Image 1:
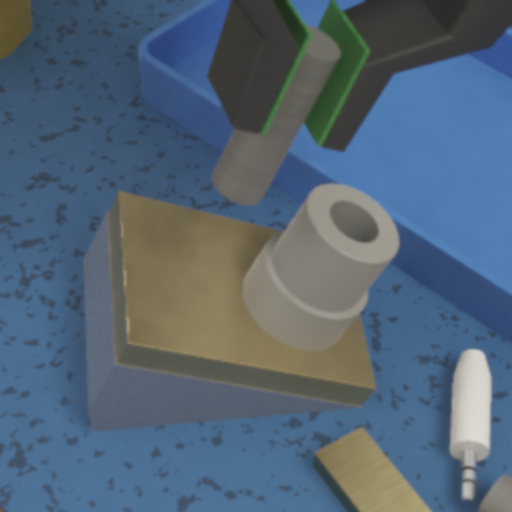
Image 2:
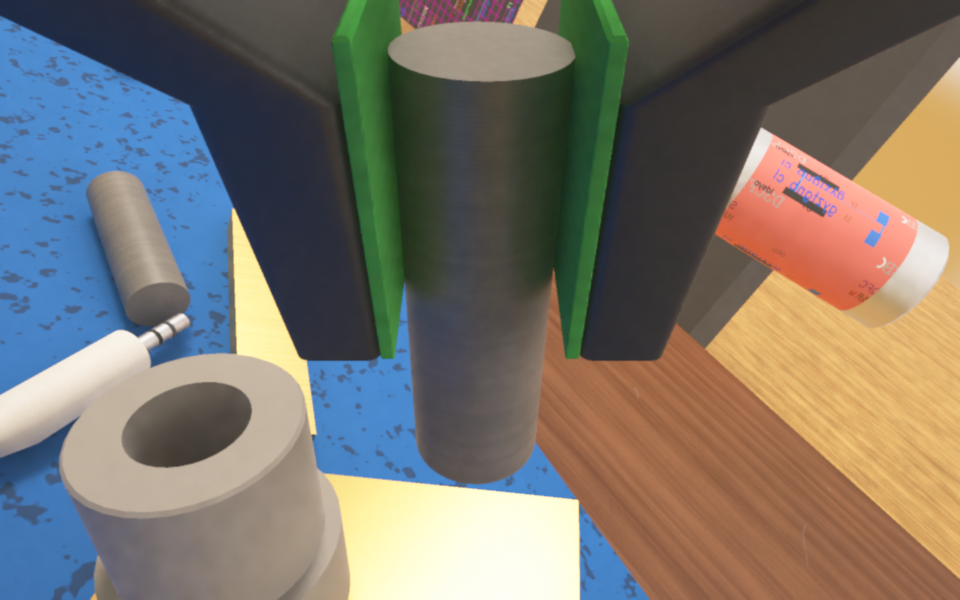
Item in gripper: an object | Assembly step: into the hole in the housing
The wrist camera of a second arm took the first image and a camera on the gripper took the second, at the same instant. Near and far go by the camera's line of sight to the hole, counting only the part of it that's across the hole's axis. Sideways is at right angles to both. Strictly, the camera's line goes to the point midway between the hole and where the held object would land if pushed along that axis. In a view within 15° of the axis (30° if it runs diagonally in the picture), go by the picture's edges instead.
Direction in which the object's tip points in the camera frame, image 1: [-0.43, 0.66, 0.62]
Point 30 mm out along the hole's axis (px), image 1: (421, 129)
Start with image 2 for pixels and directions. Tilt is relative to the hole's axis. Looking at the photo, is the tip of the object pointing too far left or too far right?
It's pointing too far right.
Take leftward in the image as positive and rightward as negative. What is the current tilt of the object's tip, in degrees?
-2°
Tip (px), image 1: (237, 186)
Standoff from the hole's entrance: 1.8 mm
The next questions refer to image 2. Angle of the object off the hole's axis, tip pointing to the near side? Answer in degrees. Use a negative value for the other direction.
-5
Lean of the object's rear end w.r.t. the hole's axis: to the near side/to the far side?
Near side
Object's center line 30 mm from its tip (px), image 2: (480, 167)
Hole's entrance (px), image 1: (354, 221)
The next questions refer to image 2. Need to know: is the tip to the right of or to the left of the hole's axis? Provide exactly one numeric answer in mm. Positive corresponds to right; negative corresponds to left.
+28.7
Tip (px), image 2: (475, 433)
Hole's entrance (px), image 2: (188, 421)
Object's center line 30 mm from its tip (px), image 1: (294, 76)
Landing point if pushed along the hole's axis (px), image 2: (475, 446)
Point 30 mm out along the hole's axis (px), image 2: (105, 154)
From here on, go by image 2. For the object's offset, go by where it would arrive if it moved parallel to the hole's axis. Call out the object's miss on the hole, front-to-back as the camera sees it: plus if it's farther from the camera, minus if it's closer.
-12.1 mm
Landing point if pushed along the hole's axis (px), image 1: (233, 191)
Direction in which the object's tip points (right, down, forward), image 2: [-0.02, 0.78, 0.62]
